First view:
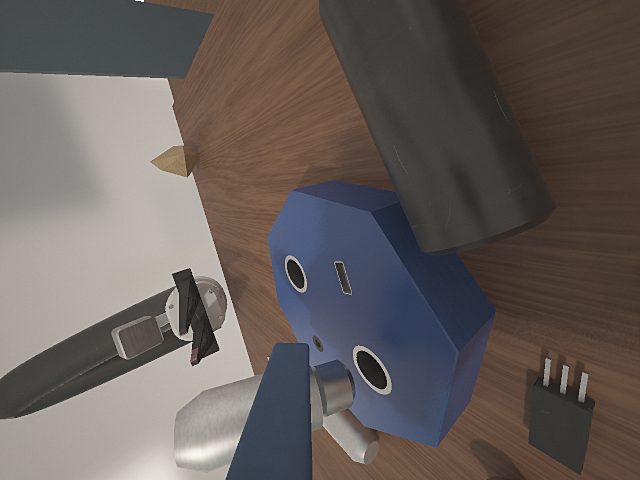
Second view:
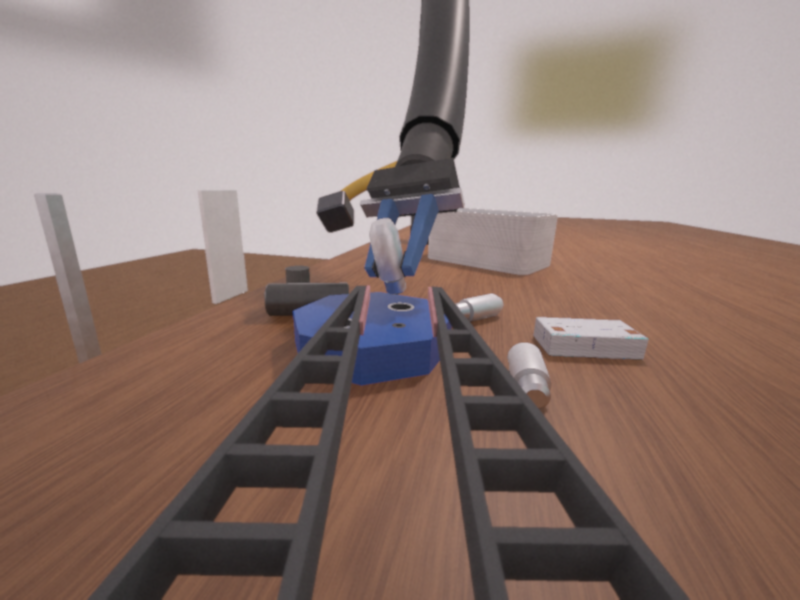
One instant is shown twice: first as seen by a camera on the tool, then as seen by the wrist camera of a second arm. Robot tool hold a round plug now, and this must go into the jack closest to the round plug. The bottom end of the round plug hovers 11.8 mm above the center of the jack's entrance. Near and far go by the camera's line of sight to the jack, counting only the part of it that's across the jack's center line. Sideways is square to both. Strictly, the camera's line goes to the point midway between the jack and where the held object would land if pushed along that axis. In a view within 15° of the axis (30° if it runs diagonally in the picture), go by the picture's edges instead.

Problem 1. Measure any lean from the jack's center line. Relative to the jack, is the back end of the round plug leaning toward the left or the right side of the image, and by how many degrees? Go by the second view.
Toward the left side, 13 degrees
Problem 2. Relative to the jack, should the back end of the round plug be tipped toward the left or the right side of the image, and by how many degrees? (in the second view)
Toward the right side, 13 degrees
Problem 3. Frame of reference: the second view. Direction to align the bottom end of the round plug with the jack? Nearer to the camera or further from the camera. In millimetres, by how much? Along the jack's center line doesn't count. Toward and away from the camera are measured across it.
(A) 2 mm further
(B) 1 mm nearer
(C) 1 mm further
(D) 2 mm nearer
B
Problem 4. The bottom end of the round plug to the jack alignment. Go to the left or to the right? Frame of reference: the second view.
right
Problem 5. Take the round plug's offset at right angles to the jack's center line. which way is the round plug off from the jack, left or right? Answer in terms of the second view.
left
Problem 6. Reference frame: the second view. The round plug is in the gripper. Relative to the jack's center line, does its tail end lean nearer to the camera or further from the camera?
nearer
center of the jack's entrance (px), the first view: (370, 369)
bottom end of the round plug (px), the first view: (348, 380)
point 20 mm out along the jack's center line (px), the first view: (332, 402)
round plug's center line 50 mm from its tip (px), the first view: (195, 432)
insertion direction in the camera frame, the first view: [0.78, -0.30, 0.54]
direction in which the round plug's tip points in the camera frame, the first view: [0.93, -0.10, 0.36]
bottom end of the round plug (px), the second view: (396, 291)
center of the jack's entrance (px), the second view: (400, 306)
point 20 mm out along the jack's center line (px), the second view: (401, 281)
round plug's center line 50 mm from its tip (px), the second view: (382, 228)
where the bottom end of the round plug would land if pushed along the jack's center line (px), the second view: (396, 306)
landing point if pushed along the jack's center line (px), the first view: (370, 362)
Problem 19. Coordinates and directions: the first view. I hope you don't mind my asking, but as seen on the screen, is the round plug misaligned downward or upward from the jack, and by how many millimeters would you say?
Upward, 2 mm
